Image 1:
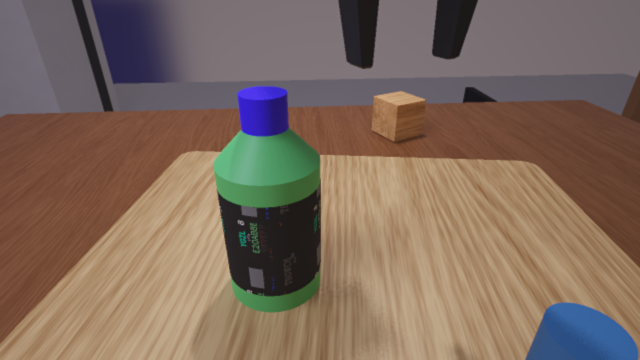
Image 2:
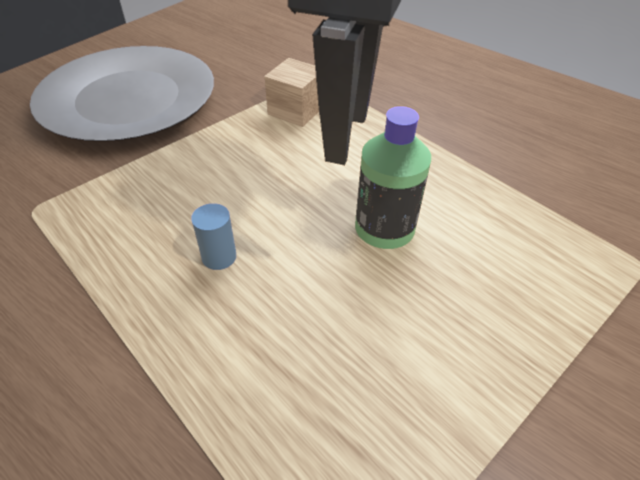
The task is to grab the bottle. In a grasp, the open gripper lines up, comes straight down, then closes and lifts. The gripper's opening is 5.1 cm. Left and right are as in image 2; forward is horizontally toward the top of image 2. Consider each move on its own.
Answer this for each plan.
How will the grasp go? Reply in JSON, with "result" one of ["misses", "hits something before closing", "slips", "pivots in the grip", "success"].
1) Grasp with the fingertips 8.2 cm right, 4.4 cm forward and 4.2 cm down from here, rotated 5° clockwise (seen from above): {"result": "misses"}
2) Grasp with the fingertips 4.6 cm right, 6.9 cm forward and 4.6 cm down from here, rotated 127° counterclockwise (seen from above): {"result": "success"}
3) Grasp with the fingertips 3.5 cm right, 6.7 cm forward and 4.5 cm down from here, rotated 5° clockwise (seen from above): {"result": "slips"}
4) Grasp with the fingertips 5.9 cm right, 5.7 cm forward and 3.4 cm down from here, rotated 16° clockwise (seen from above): {"result": "success"}
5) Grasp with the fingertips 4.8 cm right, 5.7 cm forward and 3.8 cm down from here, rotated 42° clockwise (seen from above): {"result": "success"}
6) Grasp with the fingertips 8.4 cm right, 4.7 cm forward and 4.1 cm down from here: {"result": "misses"}
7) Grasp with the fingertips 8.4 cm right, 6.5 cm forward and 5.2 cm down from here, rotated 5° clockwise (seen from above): {"result": "hits something before closing"}
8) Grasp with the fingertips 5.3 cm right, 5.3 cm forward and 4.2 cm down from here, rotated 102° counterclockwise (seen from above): {"result": "success"}
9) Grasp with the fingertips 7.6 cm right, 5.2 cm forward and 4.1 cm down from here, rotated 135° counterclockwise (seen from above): {"result": "hits something before closing"}
